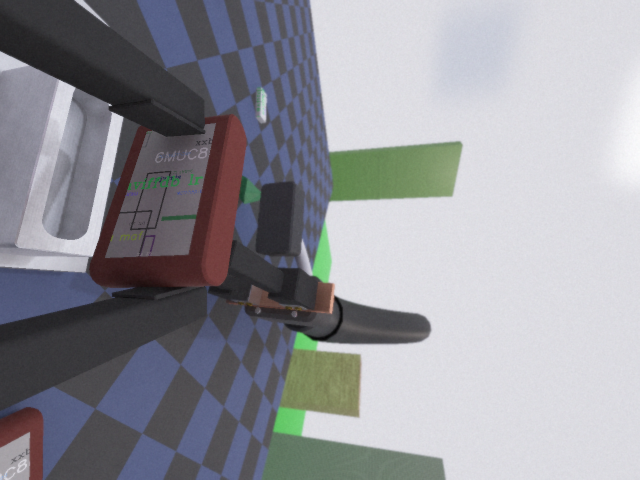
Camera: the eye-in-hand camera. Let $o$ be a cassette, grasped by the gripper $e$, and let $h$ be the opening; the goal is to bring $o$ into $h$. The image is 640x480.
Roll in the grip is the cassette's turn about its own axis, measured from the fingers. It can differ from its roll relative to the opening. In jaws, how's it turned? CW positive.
+23°
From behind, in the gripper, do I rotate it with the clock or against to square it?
against
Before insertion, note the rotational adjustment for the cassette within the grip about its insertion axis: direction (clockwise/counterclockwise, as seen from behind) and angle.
Counterclockwise, 23°
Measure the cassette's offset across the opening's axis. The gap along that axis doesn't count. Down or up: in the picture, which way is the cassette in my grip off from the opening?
down
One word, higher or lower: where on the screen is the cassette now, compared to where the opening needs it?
lower
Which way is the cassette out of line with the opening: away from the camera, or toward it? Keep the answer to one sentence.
It is out of line toward the camera.
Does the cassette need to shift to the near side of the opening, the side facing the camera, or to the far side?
far
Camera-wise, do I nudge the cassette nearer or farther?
farther
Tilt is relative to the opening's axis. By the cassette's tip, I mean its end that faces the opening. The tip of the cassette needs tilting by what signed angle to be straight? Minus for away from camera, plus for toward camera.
-4°
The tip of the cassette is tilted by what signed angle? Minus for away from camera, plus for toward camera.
+4°
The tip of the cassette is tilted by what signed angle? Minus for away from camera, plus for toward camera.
+4°
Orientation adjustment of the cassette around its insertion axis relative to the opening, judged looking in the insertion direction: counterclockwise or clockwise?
counterclockwise
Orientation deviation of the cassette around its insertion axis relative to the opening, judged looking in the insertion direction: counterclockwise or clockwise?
clockwise
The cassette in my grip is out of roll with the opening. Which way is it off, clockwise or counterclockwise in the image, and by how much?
Clockwise, by 10°.
